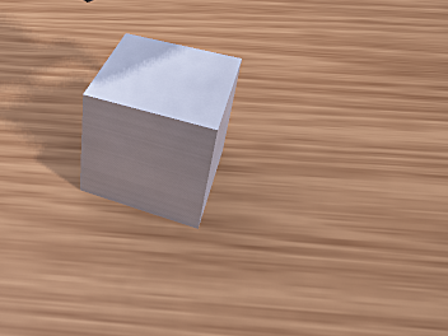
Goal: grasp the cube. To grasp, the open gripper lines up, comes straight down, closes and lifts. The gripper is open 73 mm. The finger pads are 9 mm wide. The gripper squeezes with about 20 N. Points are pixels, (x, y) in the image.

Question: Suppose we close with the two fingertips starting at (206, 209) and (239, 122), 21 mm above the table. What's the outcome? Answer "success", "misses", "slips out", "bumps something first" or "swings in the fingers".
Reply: success
